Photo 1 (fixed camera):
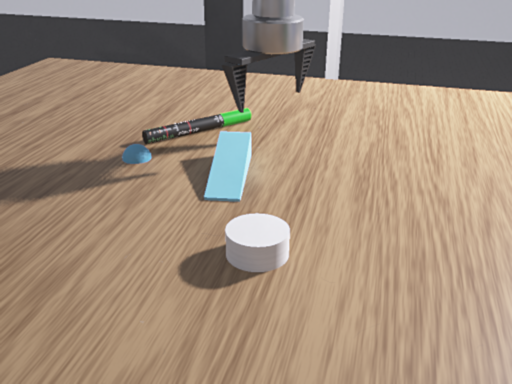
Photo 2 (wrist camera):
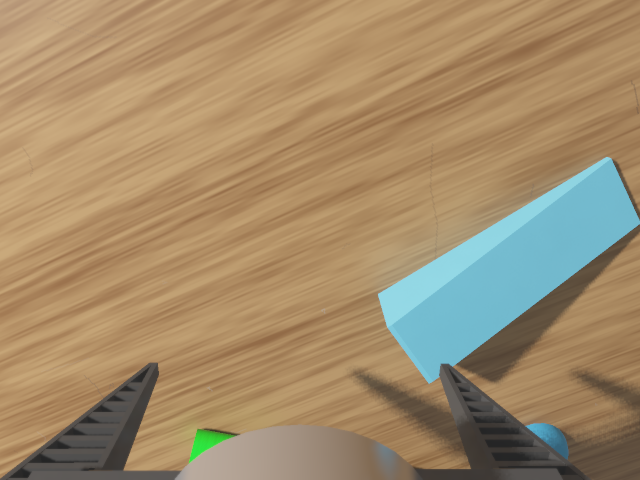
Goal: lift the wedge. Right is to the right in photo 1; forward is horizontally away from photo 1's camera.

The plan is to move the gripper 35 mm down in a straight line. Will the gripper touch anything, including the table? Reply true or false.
true
